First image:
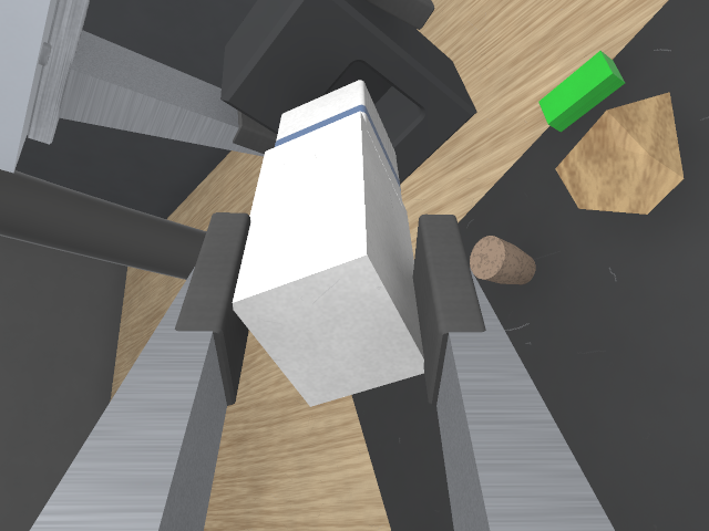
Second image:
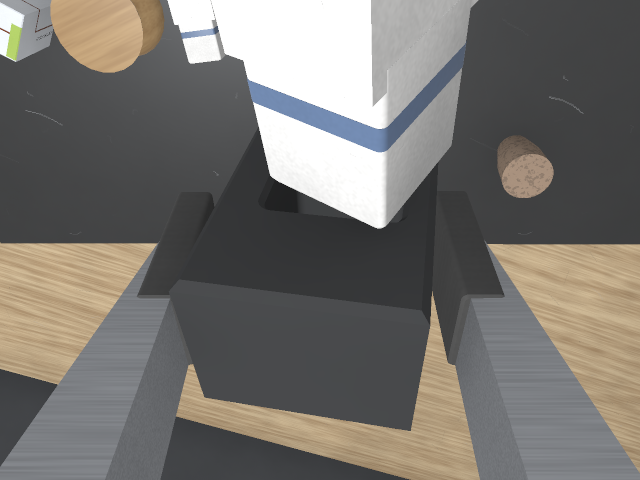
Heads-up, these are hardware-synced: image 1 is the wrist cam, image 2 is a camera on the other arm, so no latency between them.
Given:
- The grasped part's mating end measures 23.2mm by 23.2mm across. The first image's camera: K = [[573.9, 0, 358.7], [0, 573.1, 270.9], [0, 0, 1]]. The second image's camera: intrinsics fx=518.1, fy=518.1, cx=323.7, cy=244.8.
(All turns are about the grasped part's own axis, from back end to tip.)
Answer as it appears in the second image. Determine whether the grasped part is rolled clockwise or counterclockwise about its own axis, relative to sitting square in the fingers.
counterclockwise
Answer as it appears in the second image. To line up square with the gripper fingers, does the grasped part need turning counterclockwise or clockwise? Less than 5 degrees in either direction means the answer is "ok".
clockwise
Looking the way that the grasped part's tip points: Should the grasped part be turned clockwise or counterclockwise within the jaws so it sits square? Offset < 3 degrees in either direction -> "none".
clockwise
